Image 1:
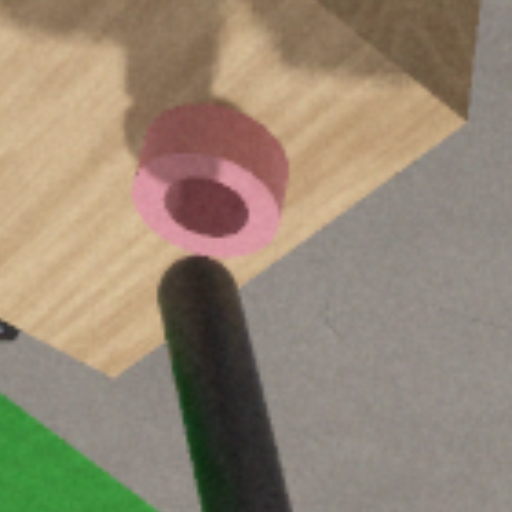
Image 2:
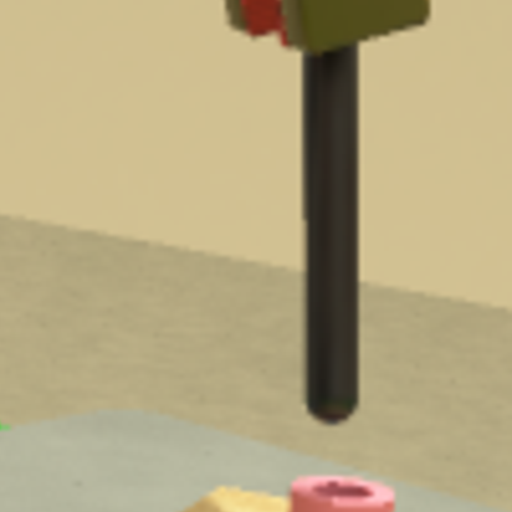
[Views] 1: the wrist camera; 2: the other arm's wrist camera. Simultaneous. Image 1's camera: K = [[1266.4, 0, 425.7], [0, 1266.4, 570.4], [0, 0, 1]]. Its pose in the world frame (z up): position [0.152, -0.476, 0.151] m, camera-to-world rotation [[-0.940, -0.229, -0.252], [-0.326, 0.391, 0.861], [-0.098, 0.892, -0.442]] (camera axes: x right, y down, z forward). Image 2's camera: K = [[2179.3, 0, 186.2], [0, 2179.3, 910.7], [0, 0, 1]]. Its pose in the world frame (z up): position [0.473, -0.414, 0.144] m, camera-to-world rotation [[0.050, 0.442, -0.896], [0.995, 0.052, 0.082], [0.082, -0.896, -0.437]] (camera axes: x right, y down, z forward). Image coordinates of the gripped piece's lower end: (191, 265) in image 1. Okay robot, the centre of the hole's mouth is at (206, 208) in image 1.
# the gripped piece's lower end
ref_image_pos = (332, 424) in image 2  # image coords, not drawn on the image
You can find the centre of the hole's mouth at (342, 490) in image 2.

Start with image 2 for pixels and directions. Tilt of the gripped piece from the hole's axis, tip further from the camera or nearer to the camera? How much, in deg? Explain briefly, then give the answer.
If it were straight, the gripped piece would be seen about 77° from end-on
It's seen about 96° from end-on
Its rear end leans 96 - 77 = 19° further from the camera, so its tip points nearer to the camera
Answer: 19 deg nearer

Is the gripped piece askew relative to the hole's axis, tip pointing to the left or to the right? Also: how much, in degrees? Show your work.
Tip at (332, 424)
50 mm back along its center line: (330, 77)
If it were straight, that would be at (372, 68)
The difference has a component of 42.1 px to the left
At about 6.98 px/mm, that's 42.1 / 6.98 = 6.0 mm
Its rear end leans asin(6.0 / 50) = 7° that way, so its tip points to the right
Answer: 7 deg right

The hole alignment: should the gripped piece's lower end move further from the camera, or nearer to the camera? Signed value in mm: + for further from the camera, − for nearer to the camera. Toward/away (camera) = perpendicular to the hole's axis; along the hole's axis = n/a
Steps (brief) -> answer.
Image 2: tip at (332, 424), hole at (342, 490)
Image 1: tip at (191, 265), hole at (206, 208)
Let g be the gap along the axis, d the offset away from image 2's camera, and s the offset to the right in image 2
s ≈ -2.7 mm
In image 2 it looks 9.6 mm out along the axis: 0.97 g + 0.25 d = 9.6
In image 1 it looks -0.2 mm across the axis (right is positive): 0.99 d - 0.17 s = -0.2
Solving: g = 10.1 mm, d = -0.7 mm
Answer: +0.7
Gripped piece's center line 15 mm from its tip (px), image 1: (219, 386)
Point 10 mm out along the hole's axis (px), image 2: (350, 425)
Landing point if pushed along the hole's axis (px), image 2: (324, 489)
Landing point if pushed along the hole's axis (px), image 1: (208, 190)
